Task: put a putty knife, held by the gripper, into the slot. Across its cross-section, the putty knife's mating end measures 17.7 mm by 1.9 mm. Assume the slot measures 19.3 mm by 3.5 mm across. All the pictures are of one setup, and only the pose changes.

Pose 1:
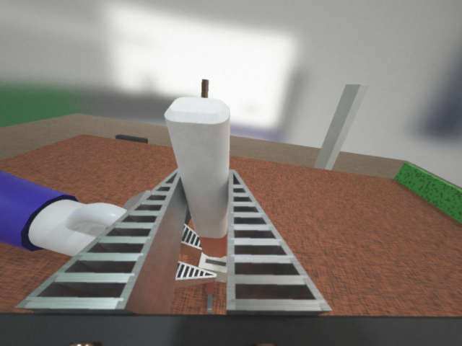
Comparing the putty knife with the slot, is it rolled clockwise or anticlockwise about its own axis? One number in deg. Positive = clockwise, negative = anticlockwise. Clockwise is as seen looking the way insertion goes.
-2.8
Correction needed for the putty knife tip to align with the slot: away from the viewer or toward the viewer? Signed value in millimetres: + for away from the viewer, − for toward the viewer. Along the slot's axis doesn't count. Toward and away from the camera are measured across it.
5
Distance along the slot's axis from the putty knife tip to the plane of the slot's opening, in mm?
Hard to tell at this size: probably 23 to 42 mm. A closer look would help.

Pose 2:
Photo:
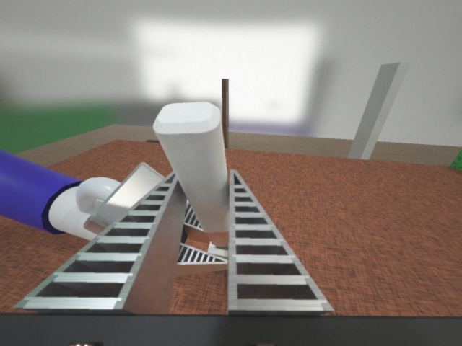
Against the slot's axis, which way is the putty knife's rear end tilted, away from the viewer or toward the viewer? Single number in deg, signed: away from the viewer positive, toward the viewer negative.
-4.1
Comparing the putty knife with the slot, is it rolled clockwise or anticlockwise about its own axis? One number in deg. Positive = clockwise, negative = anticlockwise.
-11.1
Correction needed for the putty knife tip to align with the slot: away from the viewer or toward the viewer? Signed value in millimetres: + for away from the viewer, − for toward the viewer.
-1
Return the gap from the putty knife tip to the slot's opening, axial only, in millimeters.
2 mm

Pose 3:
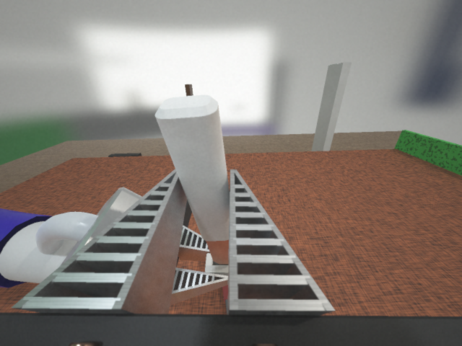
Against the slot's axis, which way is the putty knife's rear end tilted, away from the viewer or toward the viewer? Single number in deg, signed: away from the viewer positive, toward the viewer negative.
3.5
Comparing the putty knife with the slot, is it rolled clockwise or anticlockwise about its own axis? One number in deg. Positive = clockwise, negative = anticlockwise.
-0.5
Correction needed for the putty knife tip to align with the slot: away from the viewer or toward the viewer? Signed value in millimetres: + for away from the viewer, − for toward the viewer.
2
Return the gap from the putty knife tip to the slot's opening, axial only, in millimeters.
3 mm

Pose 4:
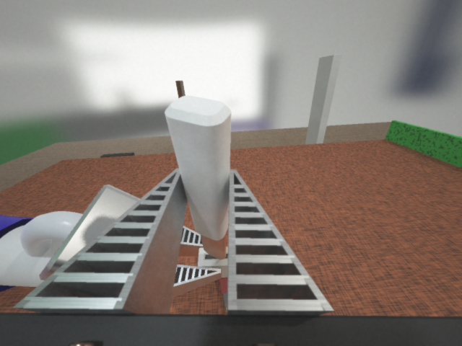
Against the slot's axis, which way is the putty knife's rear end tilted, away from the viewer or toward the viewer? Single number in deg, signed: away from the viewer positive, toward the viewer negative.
1.0
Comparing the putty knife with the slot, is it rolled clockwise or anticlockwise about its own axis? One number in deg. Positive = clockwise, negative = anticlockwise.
24.1
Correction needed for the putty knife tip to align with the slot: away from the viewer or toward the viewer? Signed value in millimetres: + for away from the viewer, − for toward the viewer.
0
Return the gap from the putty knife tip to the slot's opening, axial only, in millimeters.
0 mm

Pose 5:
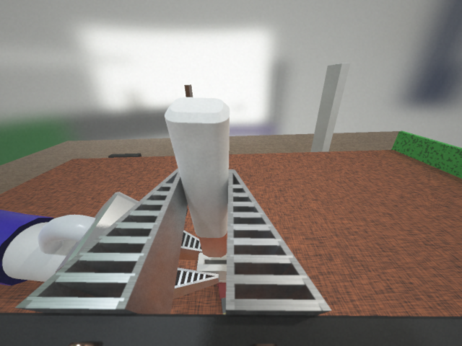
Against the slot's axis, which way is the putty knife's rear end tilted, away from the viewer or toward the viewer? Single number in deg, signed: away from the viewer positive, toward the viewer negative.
0.0
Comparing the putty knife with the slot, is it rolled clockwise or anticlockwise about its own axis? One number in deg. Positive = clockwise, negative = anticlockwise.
0.0
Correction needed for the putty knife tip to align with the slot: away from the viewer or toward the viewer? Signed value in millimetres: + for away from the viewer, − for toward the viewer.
0
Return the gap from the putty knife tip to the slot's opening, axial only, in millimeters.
11 mm

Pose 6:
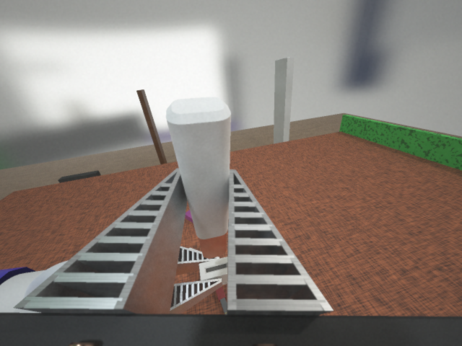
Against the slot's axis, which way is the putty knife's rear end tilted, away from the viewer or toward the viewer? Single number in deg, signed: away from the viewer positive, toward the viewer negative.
0.2
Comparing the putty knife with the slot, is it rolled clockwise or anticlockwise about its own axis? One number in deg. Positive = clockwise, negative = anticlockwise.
0.0
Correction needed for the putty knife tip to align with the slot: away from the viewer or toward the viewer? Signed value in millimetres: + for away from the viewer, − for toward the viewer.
0
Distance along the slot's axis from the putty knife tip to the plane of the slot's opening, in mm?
Hard to tell at this size: probably 20 to 39 mm. A closer look would help.

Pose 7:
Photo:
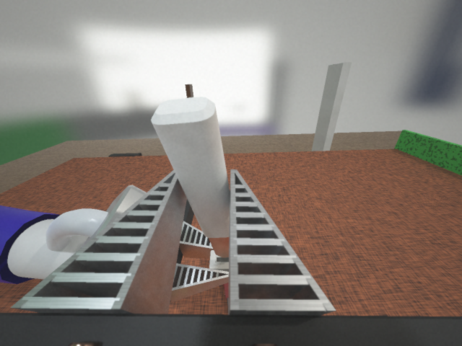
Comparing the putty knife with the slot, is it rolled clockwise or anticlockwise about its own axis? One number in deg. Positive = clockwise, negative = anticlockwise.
0.0
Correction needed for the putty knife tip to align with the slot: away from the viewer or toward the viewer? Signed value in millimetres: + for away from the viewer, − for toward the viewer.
0
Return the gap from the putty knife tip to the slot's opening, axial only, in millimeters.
5 mm

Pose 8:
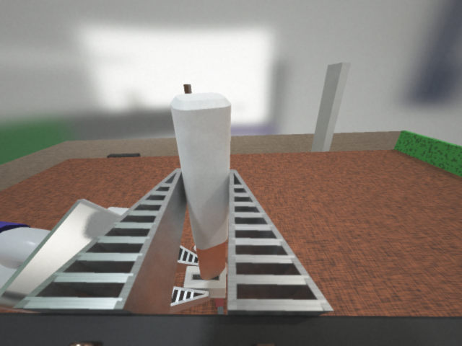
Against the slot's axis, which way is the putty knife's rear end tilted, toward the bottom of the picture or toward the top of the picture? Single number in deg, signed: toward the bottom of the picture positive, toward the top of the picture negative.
-9.7
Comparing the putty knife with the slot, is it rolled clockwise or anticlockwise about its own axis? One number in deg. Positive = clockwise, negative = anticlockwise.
-23.8
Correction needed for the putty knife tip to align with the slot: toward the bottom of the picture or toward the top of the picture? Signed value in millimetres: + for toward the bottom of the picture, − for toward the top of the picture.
0
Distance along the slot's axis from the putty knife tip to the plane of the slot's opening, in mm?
Hard to tell from nearly end-on: probably 0 to 11 mm. A side view would settle it.
